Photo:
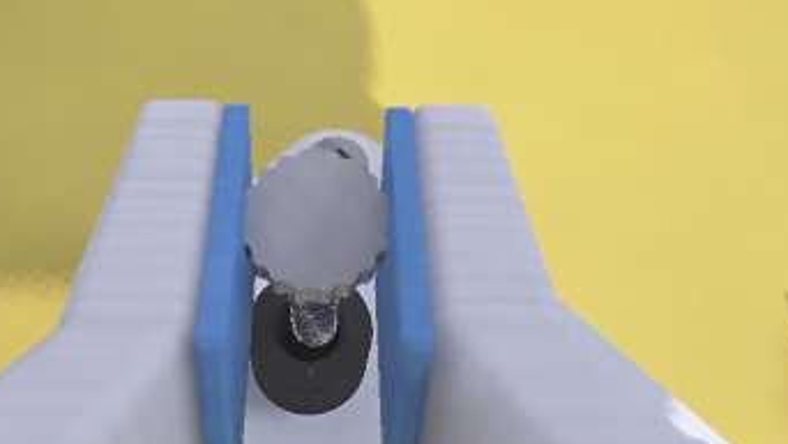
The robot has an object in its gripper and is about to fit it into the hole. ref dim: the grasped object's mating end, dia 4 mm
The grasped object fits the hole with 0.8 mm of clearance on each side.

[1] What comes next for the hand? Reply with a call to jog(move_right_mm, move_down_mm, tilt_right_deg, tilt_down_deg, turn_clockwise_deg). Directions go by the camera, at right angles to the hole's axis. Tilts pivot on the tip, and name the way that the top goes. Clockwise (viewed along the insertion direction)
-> jog(-0.4, 0.1, 0, 0, 0)
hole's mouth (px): (309, 329)
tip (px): (314, 324)
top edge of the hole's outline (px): (309, 298)
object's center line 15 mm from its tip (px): (315, 271)
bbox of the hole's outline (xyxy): [277, 298, 341, 360]
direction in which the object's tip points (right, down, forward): [-0.02, 0.40, 0.92]
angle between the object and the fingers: 64.8°

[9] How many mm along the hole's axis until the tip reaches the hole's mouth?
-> Can't tell exactly when looking along the axis: about 0 to 9 mm. A look from the side would help.
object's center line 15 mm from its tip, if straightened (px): (316, 271)
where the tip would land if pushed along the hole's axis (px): (314, 327)
